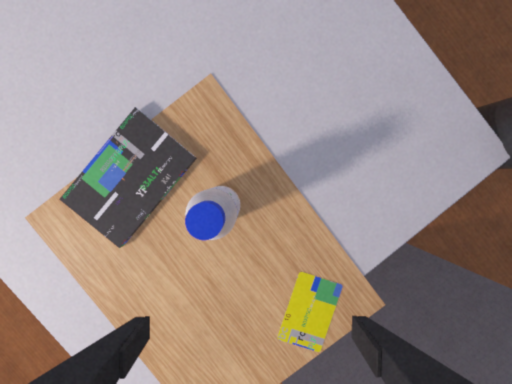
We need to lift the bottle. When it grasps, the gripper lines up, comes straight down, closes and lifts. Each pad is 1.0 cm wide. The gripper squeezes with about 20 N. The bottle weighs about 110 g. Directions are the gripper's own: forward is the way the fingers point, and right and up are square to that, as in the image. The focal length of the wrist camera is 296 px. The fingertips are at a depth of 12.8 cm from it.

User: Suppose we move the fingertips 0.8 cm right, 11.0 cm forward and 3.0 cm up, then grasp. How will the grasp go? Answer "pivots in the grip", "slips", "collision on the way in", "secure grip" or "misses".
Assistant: collision on the way in

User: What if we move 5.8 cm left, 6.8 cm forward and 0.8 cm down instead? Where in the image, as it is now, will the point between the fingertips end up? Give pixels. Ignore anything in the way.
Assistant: [164, 286]

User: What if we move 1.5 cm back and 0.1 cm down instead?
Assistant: [251, 348]

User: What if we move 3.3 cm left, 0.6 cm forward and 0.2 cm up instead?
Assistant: [178, 315]
